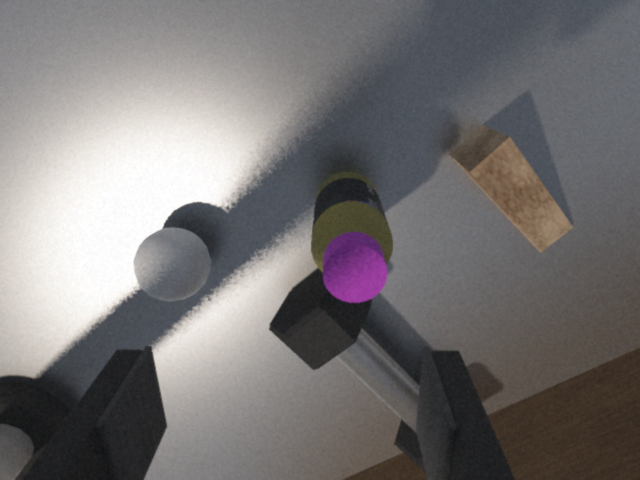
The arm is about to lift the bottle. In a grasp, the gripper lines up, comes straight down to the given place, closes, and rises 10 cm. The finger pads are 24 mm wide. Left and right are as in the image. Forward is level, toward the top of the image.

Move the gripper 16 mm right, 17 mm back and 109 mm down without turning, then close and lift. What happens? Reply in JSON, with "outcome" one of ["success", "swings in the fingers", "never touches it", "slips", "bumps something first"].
{"outcome": "success"}

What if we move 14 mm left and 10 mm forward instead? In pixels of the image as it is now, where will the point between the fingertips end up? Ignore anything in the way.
(226, 352)

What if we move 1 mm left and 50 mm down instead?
(300, 283)

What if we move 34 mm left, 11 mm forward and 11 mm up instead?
(110, 382)

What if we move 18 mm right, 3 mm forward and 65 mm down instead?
(352, 258)

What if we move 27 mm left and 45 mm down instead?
(217, 290)

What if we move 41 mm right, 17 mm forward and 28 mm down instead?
(445, 270)
